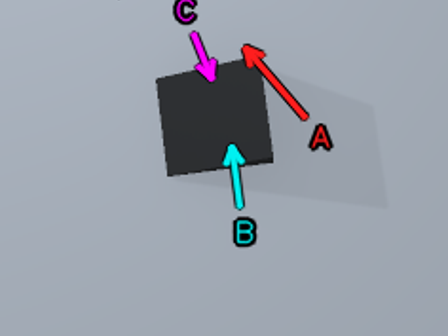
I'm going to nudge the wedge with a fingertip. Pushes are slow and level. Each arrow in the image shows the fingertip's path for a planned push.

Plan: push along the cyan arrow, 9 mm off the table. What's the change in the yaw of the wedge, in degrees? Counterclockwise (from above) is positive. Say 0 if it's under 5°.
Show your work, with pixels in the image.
The push goes from (239, 206) to (232, 147).
In the image, it goes mostly up.
The center of mass is at (227, 116).
The push's line passes through the center of mass.
Pushing up, through the center of mass, slides it with almost no turn.
Answer: 0
